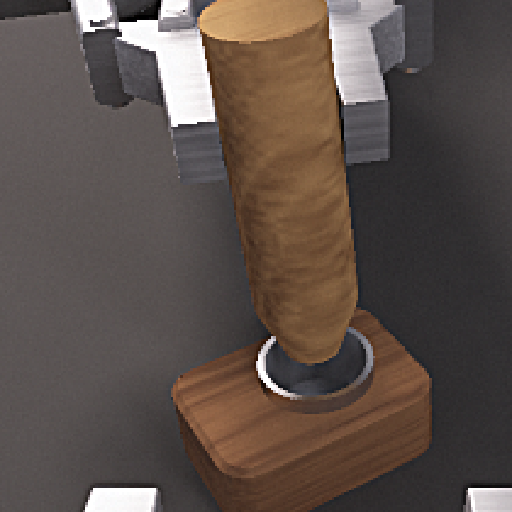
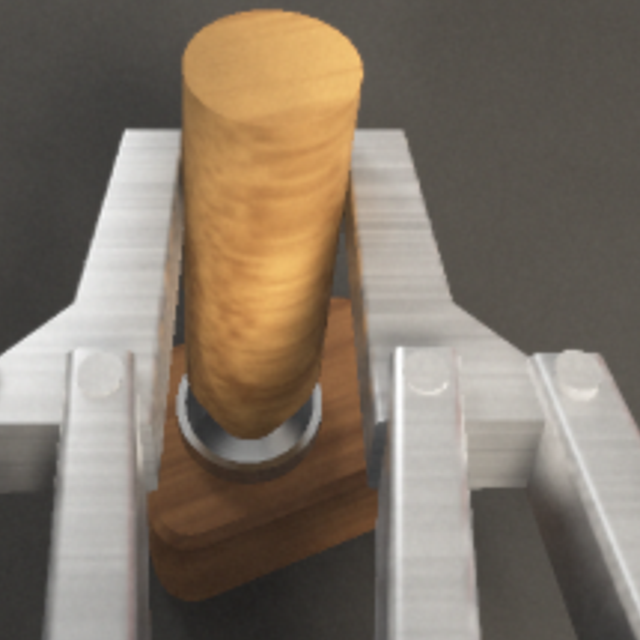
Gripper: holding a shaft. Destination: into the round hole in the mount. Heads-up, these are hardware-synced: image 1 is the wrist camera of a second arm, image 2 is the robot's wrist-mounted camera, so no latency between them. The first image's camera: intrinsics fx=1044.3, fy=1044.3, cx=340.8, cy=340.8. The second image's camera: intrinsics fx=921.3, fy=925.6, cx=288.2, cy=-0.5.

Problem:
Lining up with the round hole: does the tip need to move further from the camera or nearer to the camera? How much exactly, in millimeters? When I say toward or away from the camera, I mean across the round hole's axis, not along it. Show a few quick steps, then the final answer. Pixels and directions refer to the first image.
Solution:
The first image: tip at [313, 345], round hole at [315, 359]
The second image: tip at [249, 405], round hole at [249, 399]
Let g be the gap along the axis, d the offset away from the first image's camera, and s the offset to the right in the first image
s ≈ -0.2 mm
In the first image it looks 3.0 mm out along the axis: 0.73 g + 0.68 d = 3.0
In the second image it looks -1.0 mm out along the axis: 0.53 g - 0.84 d + 0.06 s = -1.0
Solving: g = 1.9 mm, d = 2.4 mm
Answer: 2.4 mm nearer
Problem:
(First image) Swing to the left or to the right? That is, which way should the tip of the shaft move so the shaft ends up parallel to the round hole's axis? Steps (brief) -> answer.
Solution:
Tip at [313, 345]
50 mm back along its center line: [281, 137]
If it were straight, that would be at [290, 139]
The difference has a component of 8.9 px to the left
At about 5.56 px/mm, that's 8.9 / 5.56 = 1.6 mm
Its rear end leans asin(1.6 / 50) = 2° that way, so its tip points to the right
Answer: left
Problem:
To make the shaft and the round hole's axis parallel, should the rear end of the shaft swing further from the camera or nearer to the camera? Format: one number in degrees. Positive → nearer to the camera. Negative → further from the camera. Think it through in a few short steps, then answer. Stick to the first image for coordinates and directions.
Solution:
If it were straight, the shaft would be seen about 48° from end-on
It's seen about 49° from end-on
Its rear end leans 49 - 48 = 1° further from the camera, so its tip points nearer to the camera
Answer: +1
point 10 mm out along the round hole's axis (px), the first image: [311, 323]
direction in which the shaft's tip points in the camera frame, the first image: [0.10, 0.75, 0.65]
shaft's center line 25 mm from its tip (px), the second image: [256, 313]
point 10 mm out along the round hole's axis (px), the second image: [250, 363]
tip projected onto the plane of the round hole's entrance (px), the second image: [249, 412]
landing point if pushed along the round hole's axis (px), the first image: [313, 351]
